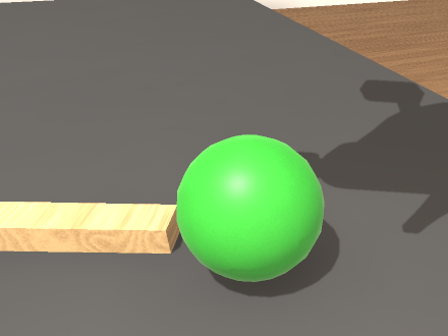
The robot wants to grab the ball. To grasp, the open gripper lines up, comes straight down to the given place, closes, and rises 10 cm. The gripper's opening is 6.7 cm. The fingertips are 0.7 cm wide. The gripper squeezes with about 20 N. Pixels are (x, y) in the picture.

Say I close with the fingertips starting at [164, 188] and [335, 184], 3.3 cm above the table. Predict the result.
It's held firmly, and lifts cleanly.
